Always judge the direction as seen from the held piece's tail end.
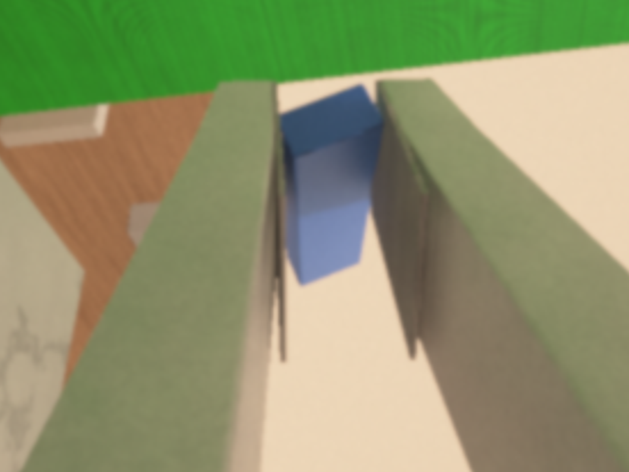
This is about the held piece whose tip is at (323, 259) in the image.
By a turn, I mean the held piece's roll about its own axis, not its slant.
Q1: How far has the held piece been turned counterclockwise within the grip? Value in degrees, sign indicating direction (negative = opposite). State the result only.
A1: 21
